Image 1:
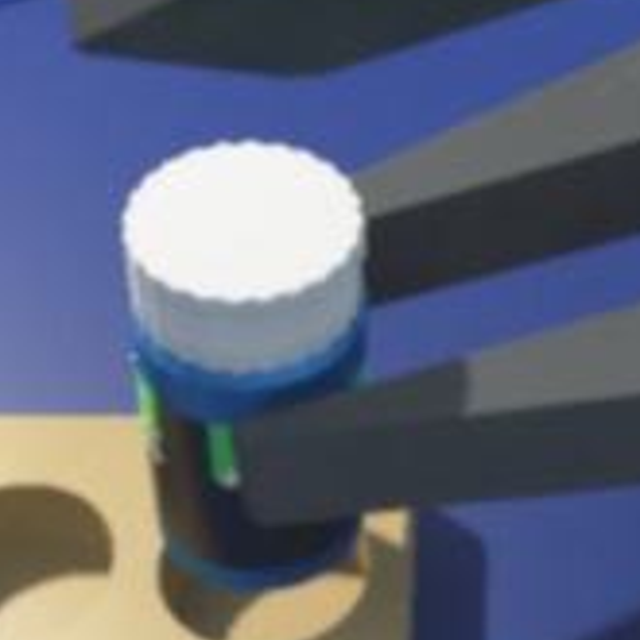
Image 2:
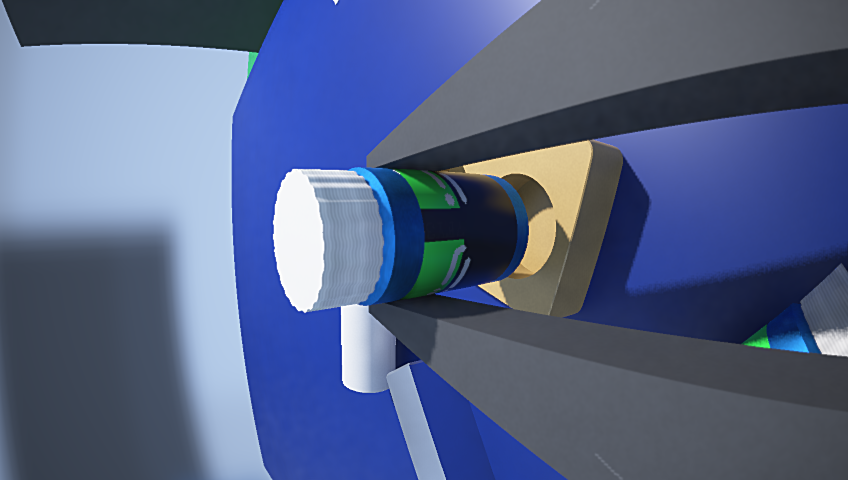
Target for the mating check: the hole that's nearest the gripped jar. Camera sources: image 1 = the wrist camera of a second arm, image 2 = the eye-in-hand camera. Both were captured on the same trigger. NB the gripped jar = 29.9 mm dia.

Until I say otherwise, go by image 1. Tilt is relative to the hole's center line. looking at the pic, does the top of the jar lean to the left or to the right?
right
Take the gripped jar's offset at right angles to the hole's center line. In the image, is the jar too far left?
No
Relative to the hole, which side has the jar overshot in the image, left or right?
Right
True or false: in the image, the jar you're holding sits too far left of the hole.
False
